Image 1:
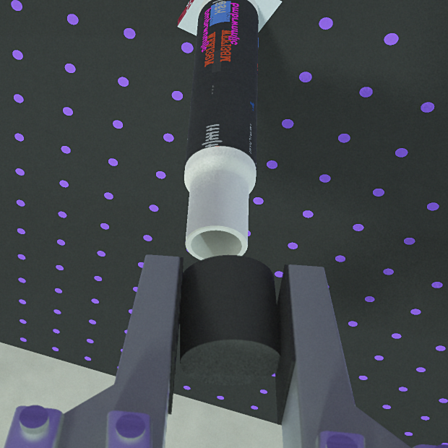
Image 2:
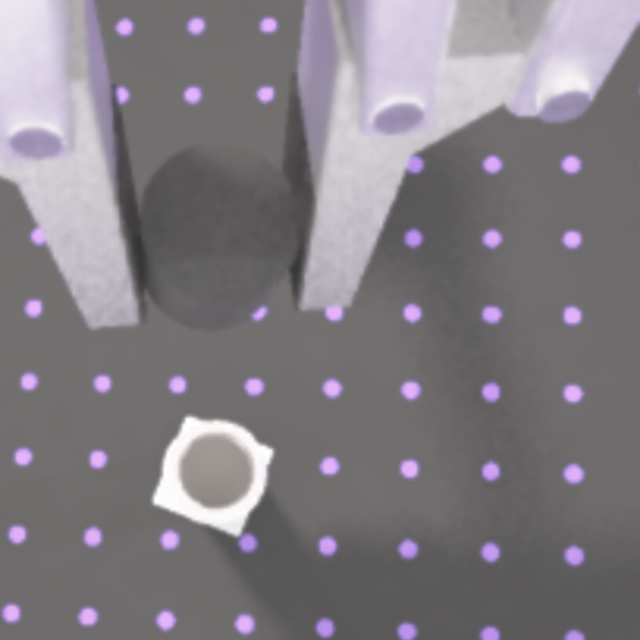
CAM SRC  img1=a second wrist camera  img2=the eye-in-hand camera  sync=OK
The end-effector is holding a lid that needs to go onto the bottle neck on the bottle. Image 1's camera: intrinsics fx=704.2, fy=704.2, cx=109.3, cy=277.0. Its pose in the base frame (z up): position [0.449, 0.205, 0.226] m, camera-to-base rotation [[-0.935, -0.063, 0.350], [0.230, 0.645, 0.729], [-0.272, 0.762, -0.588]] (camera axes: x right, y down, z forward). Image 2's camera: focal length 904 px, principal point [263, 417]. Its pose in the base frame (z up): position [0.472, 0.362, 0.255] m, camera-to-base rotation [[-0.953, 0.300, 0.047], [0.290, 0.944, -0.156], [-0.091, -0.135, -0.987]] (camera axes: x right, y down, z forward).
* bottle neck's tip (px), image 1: [216, 245]
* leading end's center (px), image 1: [226, 281]
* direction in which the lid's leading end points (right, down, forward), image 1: [0.05, -0.83, 0.55]
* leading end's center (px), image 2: [209, 262]
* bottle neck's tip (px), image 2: [216, 470]
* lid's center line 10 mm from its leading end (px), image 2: [215, 243]
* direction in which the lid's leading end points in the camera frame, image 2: [-0.14, 0.08, 0.99]
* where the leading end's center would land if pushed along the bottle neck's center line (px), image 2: [208, 305]
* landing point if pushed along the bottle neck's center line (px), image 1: [230, 173]
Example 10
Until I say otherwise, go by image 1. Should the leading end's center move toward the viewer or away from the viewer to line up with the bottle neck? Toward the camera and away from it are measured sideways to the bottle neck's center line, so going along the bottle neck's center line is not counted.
away
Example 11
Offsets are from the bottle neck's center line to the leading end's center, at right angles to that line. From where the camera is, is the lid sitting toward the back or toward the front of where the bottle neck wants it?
front
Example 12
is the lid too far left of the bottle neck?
no
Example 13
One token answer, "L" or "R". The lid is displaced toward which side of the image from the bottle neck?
R
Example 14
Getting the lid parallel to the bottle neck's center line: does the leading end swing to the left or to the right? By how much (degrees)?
4 degrees right
